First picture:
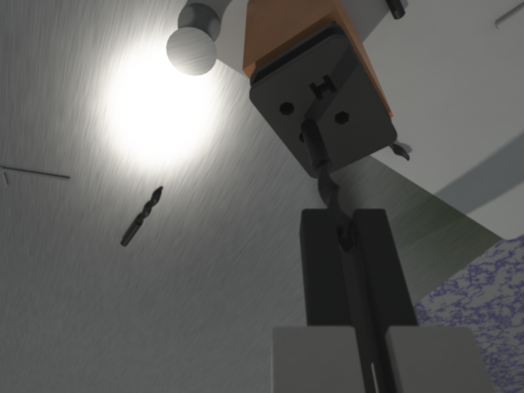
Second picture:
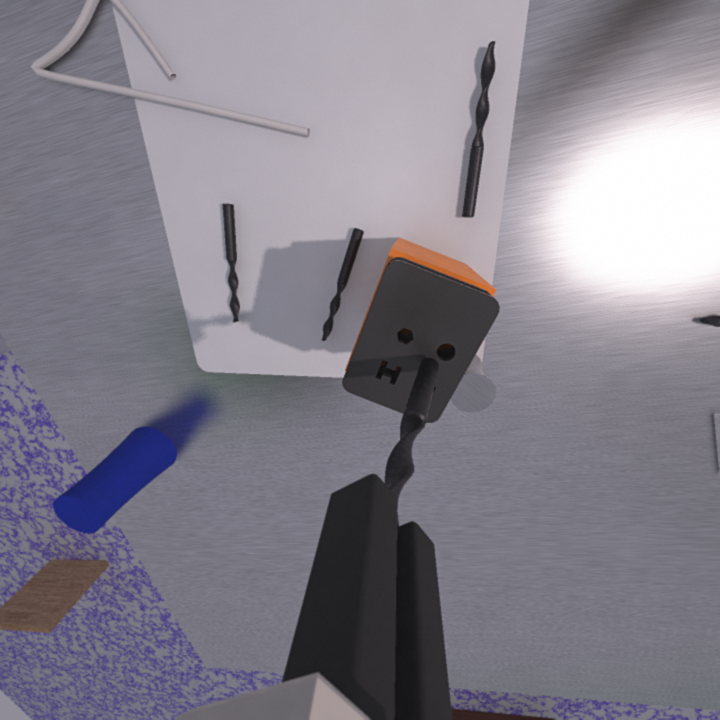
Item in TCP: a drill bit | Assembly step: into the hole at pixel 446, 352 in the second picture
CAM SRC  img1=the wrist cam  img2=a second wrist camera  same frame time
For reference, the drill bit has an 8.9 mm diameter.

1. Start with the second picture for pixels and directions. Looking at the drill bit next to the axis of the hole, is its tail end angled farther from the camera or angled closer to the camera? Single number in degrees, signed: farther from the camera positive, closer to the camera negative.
2.3
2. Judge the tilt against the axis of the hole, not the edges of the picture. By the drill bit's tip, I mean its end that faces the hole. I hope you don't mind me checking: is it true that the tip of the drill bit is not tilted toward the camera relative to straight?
No
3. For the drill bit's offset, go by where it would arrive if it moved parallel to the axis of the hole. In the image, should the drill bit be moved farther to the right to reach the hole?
Yes
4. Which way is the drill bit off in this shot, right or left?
It's off to the left.
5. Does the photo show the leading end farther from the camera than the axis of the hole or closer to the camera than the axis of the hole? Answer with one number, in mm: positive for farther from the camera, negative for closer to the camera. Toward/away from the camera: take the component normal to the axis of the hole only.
4
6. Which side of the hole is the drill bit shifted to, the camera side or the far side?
The far side, 4 mm.
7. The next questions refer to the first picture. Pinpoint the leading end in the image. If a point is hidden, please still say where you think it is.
(308, 126)
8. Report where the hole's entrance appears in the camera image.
(307, 136)
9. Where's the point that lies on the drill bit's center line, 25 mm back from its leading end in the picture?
(315, 146)
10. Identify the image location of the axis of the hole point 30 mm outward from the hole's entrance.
(312, 171)
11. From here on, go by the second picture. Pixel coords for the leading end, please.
(429, 365)
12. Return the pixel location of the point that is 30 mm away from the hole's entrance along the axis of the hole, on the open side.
(452, 379)
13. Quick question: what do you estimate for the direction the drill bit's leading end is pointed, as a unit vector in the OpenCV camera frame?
[0.31, -0.45, 0.84]
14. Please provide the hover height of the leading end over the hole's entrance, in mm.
4
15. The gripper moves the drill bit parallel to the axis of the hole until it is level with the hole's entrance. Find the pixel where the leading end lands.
(429, 362)
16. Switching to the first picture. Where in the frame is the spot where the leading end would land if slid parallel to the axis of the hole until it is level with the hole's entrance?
(308, 122)
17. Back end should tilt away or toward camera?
away
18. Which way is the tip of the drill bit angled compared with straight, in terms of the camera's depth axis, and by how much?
Away from the camera, 10.2°
